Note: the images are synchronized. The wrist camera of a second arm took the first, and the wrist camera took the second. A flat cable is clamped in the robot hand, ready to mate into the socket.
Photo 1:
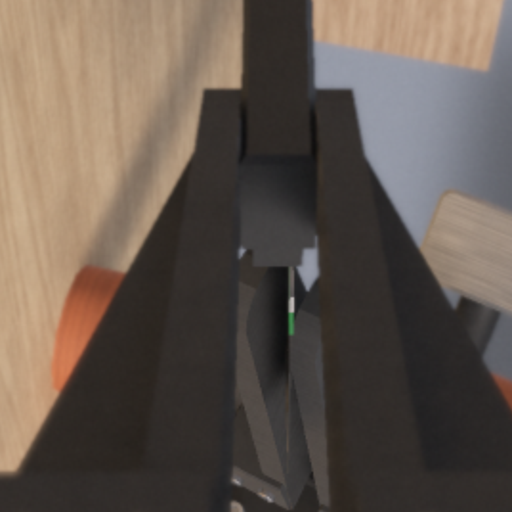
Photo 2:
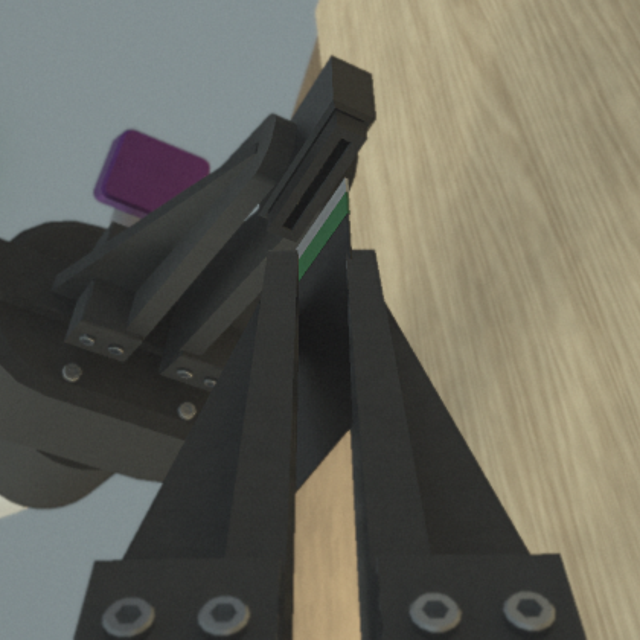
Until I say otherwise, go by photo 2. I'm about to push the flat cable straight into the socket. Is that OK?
Not yet. Shift the flat cable 4.3 mm to the far side. Then guide it straight in.
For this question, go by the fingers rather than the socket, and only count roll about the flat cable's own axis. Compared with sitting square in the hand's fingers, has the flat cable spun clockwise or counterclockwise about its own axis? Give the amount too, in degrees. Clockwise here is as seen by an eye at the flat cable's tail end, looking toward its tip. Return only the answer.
Clockwise, 29°
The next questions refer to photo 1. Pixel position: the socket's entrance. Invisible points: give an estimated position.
[277, 182]
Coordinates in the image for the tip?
[291, 233]
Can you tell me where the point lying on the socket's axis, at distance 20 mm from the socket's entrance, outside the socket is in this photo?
[277, 265]
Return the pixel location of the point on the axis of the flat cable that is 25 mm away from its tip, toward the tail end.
[289, 324]
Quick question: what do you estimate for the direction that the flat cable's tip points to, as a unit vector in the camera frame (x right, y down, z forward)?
[0.00, -0.72, -0.69]
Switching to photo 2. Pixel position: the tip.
[315, 223]
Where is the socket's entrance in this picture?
[315, 186]
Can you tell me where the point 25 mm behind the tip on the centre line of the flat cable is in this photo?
[317, 319]
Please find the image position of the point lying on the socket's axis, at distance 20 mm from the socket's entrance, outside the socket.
[316, 252]
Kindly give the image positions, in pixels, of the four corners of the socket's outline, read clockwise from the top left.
[341, 139], [350, 143], [291, 230], [283, 227]
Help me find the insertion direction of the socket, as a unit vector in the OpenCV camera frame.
[-0.02, -0.61, 0.79]
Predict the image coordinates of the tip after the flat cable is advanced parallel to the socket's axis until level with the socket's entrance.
[314, 169]
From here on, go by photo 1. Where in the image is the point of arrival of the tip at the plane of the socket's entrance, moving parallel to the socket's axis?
[292, 162]
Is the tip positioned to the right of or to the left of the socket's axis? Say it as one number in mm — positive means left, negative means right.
-2.1
